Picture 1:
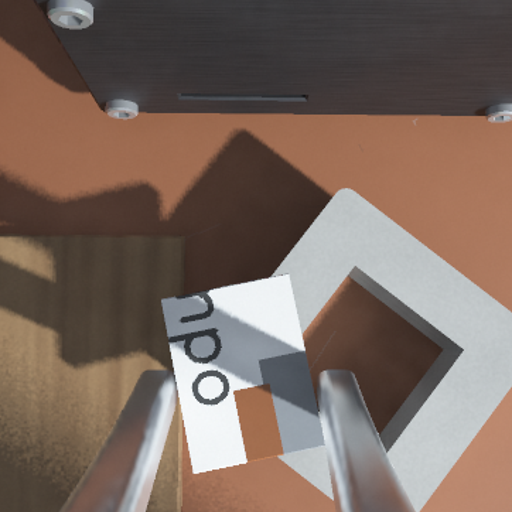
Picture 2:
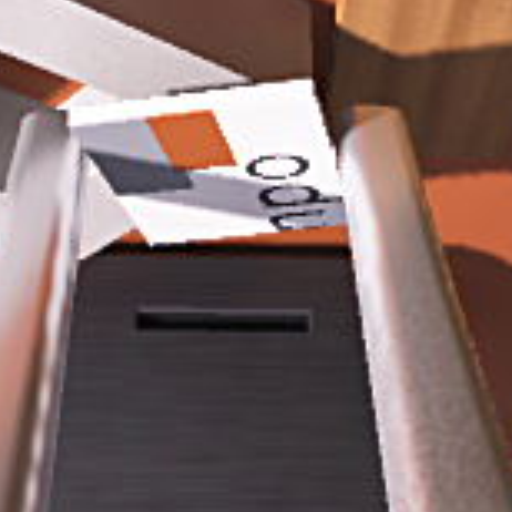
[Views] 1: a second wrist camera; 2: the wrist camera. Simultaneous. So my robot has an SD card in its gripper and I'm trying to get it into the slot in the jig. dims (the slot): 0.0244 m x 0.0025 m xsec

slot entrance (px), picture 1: [243, 97]
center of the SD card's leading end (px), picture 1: [225, 287]
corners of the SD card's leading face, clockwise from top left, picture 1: [160, 299], [288, 273], [288, 275], [162, 300]
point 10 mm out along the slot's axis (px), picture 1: [242, 147]
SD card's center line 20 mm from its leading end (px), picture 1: [246, 393]
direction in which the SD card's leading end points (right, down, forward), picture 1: [-0.20, -0.97, 0.14]
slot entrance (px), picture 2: [223, 320]
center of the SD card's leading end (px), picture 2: [250, 226]
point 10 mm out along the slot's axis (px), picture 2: [223, 292]
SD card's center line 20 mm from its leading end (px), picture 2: [215, 154]
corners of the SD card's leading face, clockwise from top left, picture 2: [151, 227], [352, 207], [353, 224], [150, 244]
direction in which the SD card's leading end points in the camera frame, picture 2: [0.20, 0.52, 0.83]
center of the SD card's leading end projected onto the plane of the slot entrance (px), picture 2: [245, 343]
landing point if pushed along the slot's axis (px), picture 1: [226, 90]
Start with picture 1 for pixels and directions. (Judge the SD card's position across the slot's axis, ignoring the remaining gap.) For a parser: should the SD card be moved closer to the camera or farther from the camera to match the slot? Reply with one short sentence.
It should be moved farther from the camera.
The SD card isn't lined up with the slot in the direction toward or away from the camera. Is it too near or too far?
Too near
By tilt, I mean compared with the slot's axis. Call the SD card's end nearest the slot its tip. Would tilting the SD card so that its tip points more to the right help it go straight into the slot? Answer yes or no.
yes
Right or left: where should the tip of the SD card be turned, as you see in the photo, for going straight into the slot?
right
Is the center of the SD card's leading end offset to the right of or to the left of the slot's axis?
left
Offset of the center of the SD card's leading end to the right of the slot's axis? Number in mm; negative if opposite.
-3.3
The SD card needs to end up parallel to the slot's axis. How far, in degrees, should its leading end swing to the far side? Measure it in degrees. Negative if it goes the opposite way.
-5
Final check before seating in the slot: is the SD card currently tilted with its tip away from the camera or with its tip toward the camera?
It is tilted with its tip 5° away from the camera.
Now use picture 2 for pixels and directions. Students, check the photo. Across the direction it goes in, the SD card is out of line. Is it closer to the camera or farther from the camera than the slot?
Closer
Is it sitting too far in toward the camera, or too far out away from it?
Too far in toward the camera
